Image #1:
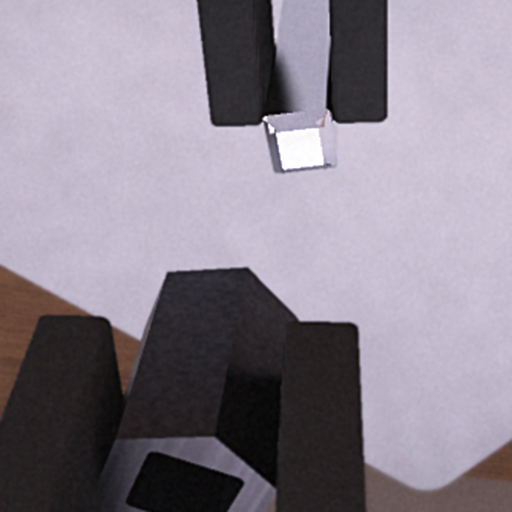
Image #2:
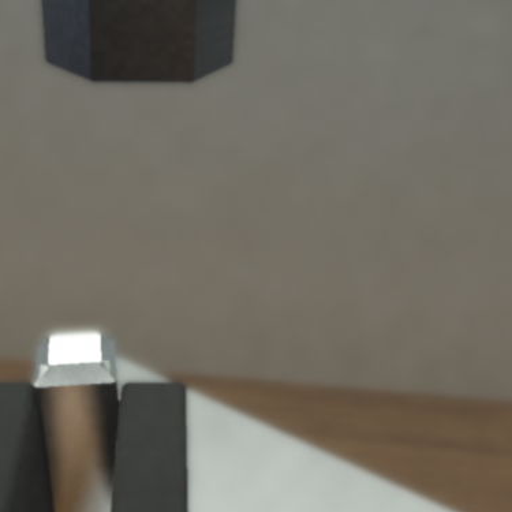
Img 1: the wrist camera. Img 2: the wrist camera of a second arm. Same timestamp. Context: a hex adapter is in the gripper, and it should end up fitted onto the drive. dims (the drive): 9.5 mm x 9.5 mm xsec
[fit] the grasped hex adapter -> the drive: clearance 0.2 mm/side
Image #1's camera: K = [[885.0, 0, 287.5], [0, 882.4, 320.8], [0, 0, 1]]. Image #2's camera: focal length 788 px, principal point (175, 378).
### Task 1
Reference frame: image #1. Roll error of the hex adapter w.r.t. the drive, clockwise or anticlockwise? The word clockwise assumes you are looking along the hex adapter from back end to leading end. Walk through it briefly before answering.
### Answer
Across its leading end, its midline runs from (156, 297) to (284, 343)
Matched to the drive, that would run from (156, 325) to (288, 316)
So it's rolled about 31° clockwise
So: Clockwise
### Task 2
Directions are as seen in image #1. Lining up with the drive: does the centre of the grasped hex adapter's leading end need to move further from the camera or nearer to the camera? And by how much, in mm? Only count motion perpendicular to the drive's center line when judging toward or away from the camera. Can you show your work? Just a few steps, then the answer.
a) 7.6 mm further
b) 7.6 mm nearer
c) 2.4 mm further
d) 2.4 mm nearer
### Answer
Image #1: leading end at (221, 320), drive at (300, 148)
Image #2: leading end at (139, 65), drive at (74, 349)
Let g be the gap along the axis, d the offset away from image #1's camera, and s the offset to the right in image #1
s ≈ -7.2 mm
In image #1 it looks 21.2 mm out along the axis: 0.5 g + 0.86 d + 0.05 s = 21.2
In image #2 it looks 28.0 mm out along the axis: 0.85 g + 0.49 d + 0.18 s = 28.0
Solving: g = 30.1 mm, d = 7.6 mm
So: b
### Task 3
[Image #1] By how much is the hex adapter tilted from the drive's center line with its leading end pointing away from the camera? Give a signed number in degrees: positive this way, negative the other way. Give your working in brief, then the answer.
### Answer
Leading end at (221, 320)
20 mm back along its center line: (193, 448)
If it were straight, that would be at (199, 447)
The difference has a component of 2.2 px further from the camera
At about 6.23 px/mm, that's 2.2 / 6.23 = 0.4 mm
Its back end leans asin(0.4 / 20) = 1° that way, so its leading end points nearer to the camera
So: -1
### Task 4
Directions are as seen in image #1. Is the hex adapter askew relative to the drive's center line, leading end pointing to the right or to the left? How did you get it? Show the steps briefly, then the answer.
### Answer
Leading end at (221, 320)
20 mm back along its center line: (193, 448)
If it were straight, that would be at (199, 447)
The difference has a component of 5.8 px to the left
At about 9.66 px/mm, that's 5.8 / 9.66 = 0.6 mm
Its back end leans asin(0.6 / 20) = 2° that way, so its leading end points to the right
So: Right
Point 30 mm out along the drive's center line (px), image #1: (287, 281)
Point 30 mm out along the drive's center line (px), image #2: (48, 80)
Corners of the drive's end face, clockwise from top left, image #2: (42, 334), (107, 330), (109, 364), (39, 369)
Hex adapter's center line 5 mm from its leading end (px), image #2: (139, 11)
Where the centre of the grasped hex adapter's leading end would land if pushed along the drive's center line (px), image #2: (148, 323)
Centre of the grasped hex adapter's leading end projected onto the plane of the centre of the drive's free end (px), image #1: (244, 185)
